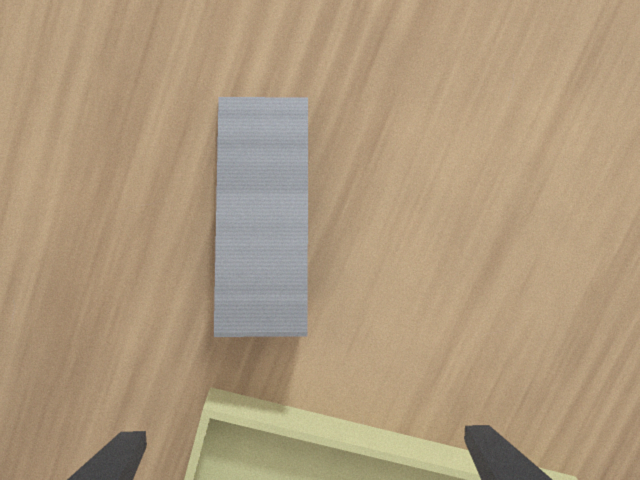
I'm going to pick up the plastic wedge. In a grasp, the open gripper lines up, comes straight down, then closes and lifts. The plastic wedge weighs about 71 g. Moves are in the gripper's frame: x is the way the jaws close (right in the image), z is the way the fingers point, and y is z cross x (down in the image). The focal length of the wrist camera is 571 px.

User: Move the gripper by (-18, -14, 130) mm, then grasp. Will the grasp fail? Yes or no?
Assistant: No

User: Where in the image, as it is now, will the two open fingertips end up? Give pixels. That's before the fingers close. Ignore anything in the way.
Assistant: (181, 243) and (346, 242)

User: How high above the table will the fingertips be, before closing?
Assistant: 15 mm
